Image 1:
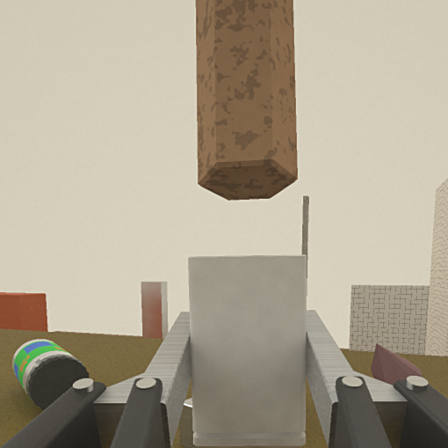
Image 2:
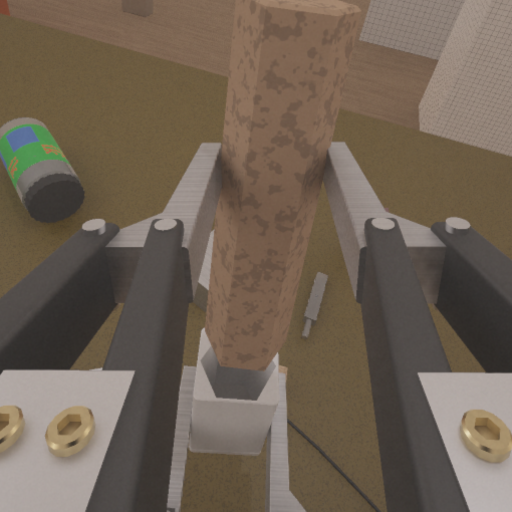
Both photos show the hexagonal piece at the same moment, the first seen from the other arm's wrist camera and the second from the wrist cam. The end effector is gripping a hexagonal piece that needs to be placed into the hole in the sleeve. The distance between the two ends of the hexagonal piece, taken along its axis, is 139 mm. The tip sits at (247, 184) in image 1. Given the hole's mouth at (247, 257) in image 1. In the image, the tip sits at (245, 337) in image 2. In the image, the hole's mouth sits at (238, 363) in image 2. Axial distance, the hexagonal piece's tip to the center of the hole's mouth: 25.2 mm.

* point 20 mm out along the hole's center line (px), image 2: (242, 341)
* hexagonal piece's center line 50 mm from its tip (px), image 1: (244, 46)

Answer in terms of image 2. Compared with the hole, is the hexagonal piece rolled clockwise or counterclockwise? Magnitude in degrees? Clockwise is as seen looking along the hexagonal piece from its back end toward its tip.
clockwise, 3°

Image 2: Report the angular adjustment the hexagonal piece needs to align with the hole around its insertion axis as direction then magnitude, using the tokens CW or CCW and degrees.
CCW 3
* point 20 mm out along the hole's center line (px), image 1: (246, 200)
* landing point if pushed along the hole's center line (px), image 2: (239, 366)
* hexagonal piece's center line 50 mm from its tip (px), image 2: (259, 247)

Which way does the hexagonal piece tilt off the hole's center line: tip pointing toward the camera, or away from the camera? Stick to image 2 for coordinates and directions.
toward

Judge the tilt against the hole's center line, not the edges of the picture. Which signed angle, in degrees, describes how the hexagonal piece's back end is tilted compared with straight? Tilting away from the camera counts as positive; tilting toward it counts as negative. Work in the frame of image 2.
+9°
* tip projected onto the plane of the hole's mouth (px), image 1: (248, 257)

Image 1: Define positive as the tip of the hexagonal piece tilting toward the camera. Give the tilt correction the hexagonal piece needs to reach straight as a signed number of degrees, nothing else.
-9

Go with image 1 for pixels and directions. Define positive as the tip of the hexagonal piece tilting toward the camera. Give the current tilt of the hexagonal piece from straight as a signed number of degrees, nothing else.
9
